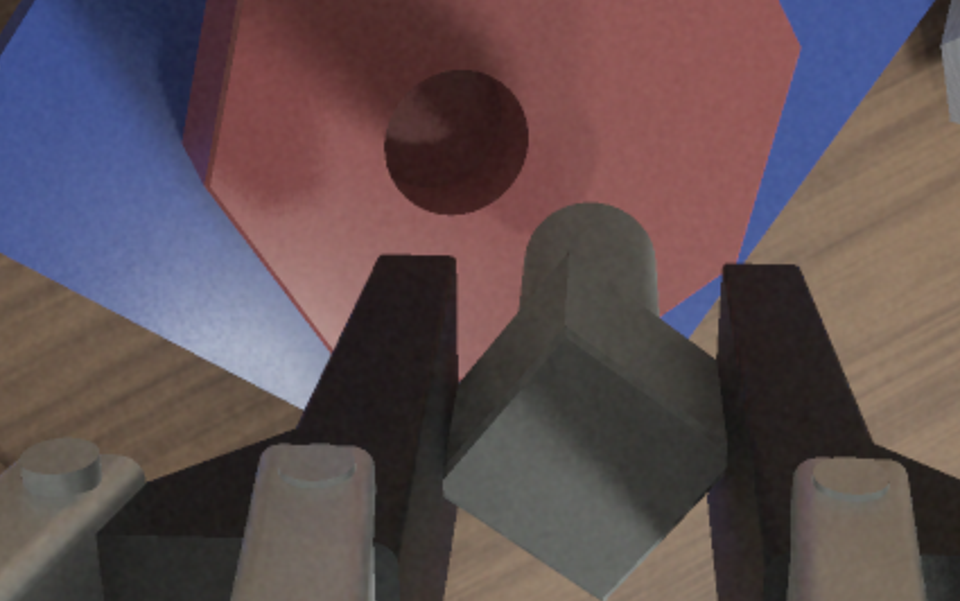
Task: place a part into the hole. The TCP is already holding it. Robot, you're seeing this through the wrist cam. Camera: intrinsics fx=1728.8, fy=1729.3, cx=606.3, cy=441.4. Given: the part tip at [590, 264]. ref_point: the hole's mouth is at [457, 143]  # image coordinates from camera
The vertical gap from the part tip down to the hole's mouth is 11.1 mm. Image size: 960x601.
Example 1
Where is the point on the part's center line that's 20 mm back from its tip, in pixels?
[588, 352]

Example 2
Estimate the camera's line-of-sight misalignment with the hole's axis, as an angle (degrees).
24°

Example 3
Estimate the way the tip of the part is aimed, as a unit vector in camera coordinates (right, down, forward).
[0.00, -0.47, 0.88]

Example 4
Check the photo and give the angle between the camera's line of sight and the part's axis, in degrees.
22°

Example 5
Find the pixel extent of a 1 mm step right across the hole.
9.9

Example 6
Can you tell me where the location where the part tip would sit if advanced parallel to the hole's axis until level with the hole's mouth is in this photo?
[552, 226]

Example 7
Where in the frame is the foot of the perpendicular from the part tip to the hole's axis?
[491, 178]

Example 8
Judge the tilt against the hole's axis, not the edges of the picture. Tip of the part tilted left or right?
Right

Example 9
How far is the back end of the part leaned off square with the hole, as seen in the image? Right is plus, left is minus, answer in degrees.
-21°

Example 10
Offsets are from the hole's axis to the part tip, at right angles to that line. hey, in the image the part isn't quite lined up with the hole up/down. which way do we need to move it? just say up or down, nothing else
up

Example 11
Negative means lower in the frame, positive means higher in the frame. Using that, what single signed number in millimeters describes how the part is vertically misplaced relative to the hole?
-9.9 mm

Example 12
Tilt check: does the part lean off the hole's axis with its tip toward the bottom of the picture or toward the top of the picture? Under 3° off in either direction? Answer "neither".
neither

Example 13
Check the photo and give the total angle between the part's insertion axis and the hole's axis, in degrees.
21°
